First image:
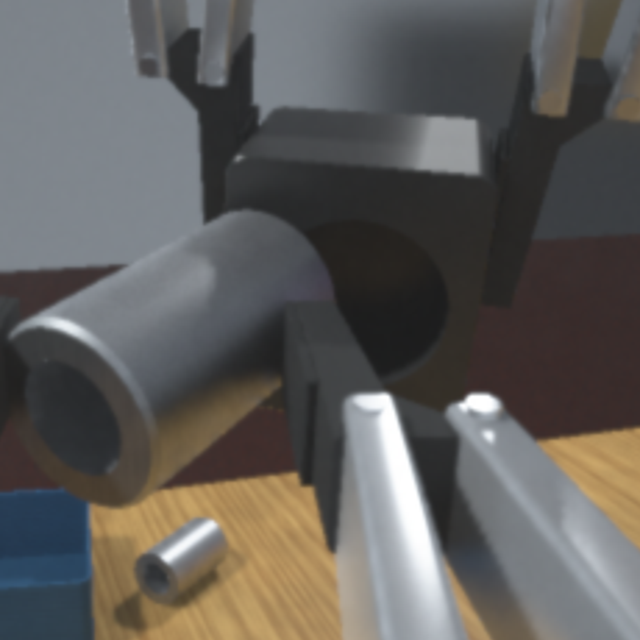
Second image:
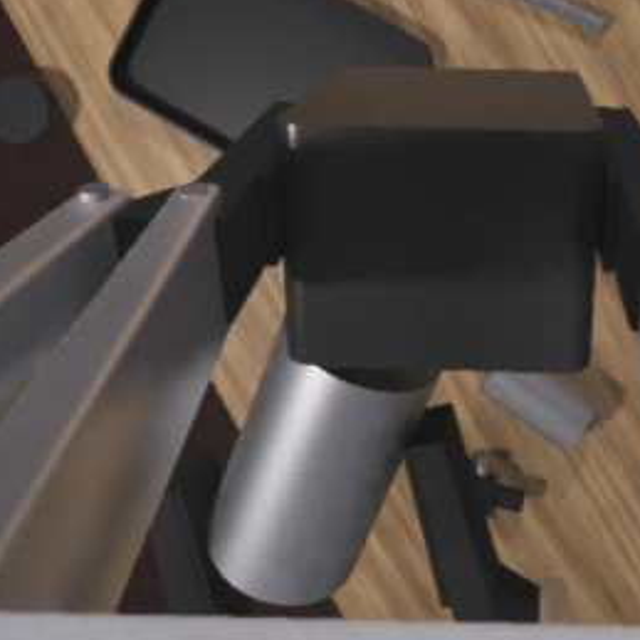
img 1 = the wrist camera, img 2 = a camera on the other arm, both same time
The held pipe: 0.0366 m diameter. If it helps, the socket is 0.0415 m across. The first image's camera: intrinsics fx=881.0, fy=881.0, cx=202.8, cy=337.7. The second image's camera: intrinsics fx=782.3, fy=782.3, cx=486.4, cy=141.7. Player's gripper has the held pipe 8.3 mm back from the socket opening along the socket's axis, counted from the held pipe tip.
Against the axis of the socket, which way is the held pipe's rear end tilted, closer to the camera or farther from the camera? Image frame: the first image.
farther
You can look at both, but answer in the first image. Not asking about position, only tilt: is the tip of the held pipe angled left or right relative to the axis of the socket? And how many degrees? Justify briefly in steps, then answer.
Tip at x=260, y=291
50 mm back along its center line: x=108, y=394
If it were straight, that would be at x=202, y=413
The difference has a component of 99.5 px left
At about 5.74 px/mm, that's 99.5 / 5.74 = 17.3 mm
Its rear end leans asin(17.3 / 50) = 20° that way, so its tip points right
Answer: 20° right
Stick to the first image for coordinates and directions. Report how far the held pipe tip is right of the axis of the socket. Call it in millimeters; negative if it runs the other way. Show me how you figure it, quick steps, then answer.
Tip at x=260, y=291, socket at x=352, y=308
Gap along the axis ≈ 8.3 mm
Pushed straight in, it lands at x=267, y=276
Its miss has a component of 91.3 px left
Scale that way ≈ 4.48 px/mm
Offset = 91.3 / 4.48 = 20.4 mm
Answer: -20.4
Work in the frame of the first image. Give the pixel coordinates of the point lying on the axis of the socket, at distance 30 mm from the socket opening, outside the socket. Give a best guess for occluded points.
x=337, y=374
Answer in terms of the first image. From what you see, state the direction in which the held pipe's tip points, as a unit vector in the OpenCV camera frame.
[0.58, -0.40, 0.71]
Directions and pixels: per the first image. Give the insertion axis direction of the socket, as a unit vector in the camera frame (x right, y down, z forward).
[0.25, -0.46, 0.85]
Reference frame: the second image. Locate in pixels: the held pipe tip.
x=366, y=335
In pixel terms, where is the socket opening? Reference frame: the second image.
x=458, y=292
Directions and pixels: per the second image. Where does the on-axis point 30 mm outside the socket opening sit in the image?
x=457, y=412
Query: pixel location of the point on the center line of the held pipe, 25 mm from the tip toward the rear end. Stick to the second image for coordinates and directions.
x=329, y=426
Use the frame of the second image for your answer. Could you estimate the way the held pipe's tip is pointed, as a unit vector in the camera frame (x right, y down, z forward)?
[0.38, -0.89, -0.27]
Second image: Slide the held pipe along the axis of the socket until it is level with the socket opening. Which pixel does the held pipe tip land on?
x=365, y=300
